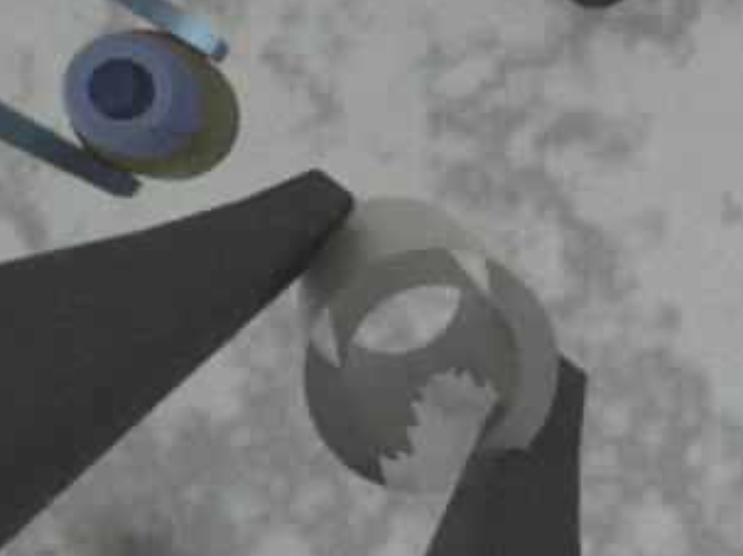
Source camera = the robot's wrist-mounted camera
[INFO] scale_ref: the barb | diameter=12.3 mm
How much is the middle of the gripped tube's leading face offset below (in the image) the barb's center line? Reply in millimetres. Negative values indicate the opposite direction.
+19.5
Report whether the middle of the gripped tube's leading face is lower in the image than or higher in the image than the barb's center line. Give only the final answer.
Lower
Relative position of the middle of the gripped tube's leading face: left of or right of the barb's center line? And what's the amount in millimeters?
Right, 25.5 mm
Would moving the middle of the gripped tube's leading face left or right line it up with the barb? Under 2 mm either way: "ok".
Left
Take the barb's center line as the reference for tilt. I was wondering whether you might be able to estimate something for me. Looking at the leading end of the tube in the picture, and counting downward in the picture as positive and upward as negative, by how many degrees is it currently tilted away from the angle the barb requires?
-6°
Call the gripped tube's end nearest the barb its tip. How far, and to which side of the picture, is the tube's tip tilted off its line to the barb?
2° to the left
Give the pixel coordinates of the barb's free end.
(121, 89)
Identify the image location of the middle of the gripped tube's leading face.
(394, 289)
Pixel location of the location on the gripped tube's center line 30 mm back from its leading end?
(425, 354)
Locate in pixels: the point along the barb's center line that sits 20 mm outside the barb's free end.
(88, 71)
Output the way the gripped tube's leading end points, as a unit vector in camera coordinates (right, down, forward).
[-0.30, -0.13, 0.95]
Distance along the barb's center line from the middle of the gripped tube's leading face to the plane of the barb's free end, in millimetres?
Hard to tell when looking along the axis: about 4 to 19 mm. A side view would settle it.
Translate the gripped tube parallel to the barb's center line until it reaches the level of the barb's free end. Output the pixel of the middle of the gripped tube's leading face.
(389, 283)
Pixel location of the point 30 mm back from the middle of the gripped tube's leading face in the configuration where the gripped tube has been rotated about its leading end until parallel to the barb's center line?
(413, 314)
